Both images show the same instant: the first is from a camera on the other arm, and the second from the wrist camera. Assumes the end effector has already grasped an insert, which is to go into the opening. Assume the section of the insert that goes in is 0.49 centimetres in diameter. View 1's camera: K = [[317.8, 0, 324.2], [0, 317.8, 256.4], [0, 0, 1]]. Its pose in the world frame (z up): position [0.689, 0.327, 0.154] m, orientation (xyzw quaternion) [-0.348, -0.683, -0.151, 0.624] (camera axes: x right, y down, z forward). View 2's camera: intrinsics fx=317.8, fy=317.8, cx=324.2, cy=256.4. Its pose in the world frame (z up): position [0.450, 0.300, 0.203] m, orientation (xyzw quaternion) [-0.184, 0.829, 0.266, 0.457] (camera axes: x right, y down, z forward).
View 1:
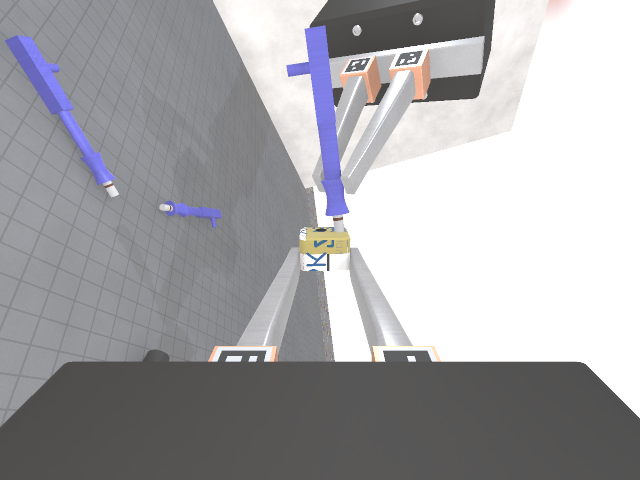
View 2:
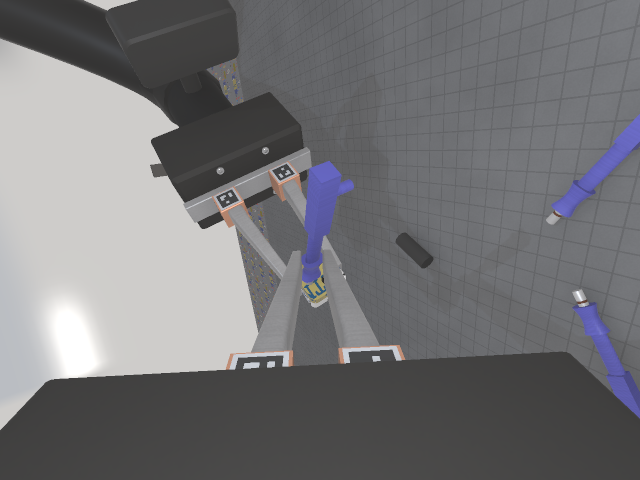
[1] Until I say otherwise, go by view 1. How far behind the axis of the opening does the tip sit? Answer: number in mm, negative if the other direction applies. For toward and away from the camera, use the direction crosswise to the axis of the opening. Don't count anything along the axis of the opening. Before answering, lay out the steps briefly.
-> View 1: tip at (339, 231), opening at (321, 230)
View 2: tip at (309, 281), opening at (326, 279)
Let g be the gap along the axis, d the offset away from view 1's camera, and s the offset to the right in view 1
s ≈ 9.2 mm
In view 1 it looks -0.6 mm out along the axis: 0.97 g + 0.25 d - 0.01 s = -0.6
In view 2 it looks -1.8 mm out along the axis: 0.36 g - 0.77 d - 0.54 s = -1.8
Solving: g = 0.5 mm, d = -3.9 mm
Answer: -3.9

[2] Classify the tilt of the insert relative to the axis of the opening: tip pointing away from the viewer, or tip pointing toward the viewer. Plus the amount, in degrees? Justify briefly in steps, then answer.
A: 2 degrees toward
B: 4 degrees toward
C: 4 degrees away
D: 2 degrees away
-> If it were straight, the insert would be seen about 75° from end-on
It's seen about 73° from end-on
Its back end leans 75 - 73 = 2° toward the viewer, so its tip points away from the viewer
Answer: D

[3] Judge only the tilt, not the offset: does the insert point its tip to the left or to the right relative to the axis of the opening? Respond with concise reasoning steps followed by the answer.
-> Tip at (339, 231)
50 mm back along its center line: (326, 121)
If it were straight, that would be at (340, 120)
The difference has a component of 14.7 px to the left
At about 2.29 px/mm, that's 14.7 / 2.29 = 6.4 mm
Its back end leans asin(6.4 / 50) = 7° that way, so its tip points to the right
Answer: right

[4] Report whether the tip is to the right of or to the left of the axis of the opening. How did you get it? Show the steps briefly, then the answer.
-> Tip at (339, 231), opening at (321, 230)
Gap along the axis ≈ 0.5 mm
Pushed straight in, it lands at (339, 232)
Its miss has a component of 18.4 px to the right
Scale that way ≈ 2.01 px/mm
Offset = 18.4 / 2.01 = 9.2 mm
Answer: right
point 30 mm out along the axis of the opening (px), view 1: (320, 168)
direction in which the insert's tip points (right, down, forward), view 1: [0.13, 0.92, 0.37]
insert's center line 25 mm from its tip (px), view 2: (312, 259)
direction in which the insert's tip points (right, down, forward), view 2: [-0.11, 0.51, 0.86]
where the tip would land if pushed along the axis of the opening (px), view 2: (309, 281)

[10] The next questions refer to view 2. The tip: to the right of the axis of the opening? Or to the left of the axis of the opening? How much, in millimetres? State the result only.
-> left, 9.9 mm

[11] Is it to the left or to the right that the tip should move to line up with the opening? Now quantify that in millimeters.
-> right, 9.9 mm
